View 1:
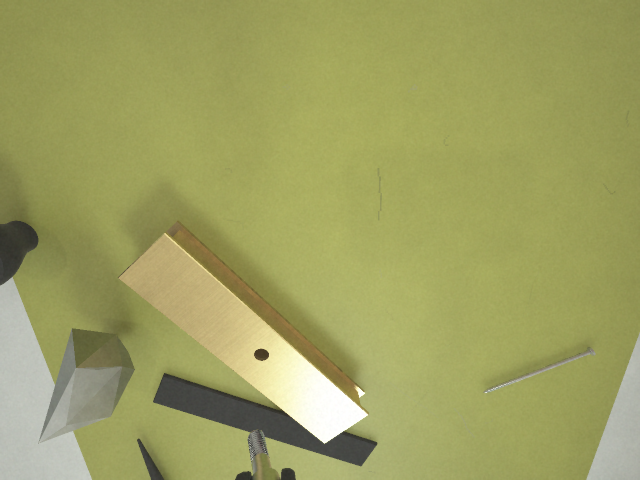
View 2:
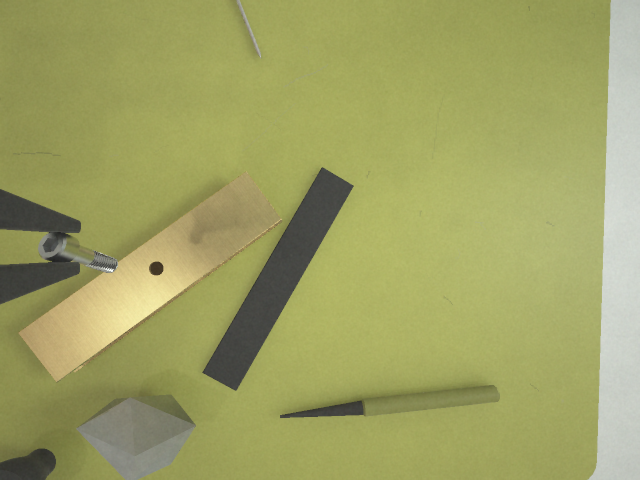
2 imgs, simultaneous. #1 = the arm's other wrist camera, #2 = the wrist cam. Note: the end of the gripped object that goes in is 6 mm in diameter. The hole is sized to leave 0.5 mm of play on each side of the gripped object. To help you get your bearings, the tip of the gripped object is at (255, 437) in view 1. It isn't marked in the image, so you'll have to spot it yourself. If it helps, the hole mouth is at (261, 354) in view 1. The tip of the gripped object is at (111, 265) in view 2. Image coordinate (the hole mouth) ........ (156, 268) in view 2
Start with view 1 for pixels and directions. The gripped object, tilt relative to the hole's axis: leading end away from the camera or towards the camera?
away

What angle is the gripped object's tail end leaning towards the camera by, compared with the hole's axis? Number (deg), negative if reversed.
17

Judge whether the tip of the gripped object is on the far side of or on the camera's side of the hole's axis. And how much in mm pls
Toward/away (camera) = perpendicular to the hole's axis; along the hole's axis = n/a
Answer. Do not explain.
0.9 mm to the camera's side

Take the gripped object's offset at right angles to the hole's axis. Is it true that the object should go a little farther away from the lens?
Yes

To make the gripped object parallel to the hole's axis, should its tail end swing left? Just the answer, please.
yes

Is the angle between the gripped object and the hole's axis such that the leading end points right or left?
left
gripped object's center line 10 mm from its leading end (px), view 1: (259, 457)
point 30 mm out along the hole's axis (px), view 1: (251, 406)
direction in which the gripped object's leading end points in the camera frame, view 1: [-0.30, -0.12, 0.95]
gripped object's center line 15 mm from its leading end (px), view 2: (79, 254)
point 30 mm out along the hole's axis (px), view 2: (128, 272)
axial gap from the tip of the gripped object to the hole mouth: 43.8 mm
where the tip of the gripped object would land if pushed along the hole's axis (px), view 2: (156, 261)
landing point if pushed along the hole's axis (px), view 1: (269, 354)
